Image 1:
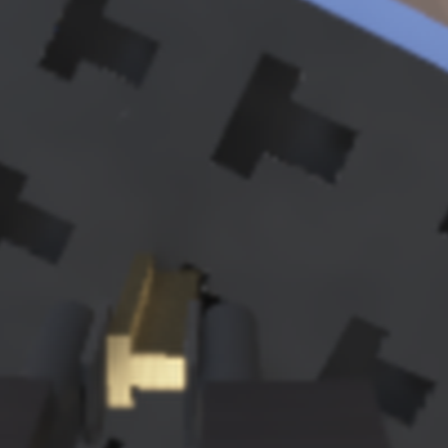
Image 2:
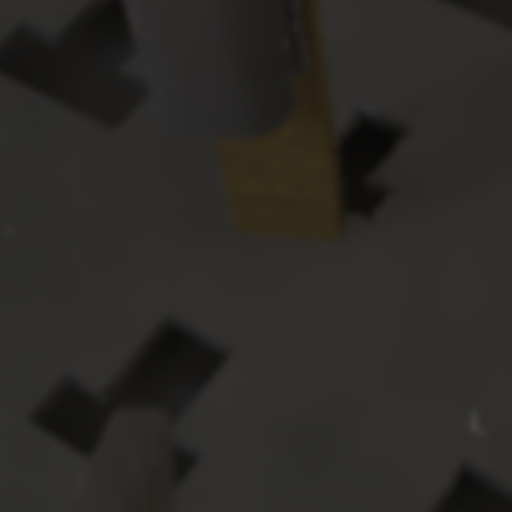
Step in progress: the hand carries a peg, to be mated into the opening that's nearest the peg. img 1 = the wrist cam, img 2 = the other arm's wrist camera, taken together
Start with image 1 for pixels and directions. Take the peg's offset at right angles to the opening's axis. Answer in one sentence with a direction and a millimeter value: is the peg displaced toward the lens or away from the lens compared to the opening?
It is displaced 3.9 mm toward the lens.
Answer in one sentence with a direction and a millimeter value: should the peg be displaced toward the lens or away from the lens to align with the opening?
It should be displaced 3.9 mm away from the lens.
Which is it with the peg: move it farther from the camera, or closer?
Move it farther from the camera, 3.9 mm.
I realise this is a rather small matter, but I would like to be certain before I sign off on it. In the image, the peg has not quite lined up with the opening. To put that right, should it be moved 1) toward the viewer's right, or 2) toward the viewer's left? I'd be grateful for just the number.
1
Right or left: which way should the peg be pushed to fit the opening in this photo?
It should be pushed to the right.
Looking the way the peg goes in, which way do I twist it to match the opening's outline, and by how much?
Clockwise, 26°
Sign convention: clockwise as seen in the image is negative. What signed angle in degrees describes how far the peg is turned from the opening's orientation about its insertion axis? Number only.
26
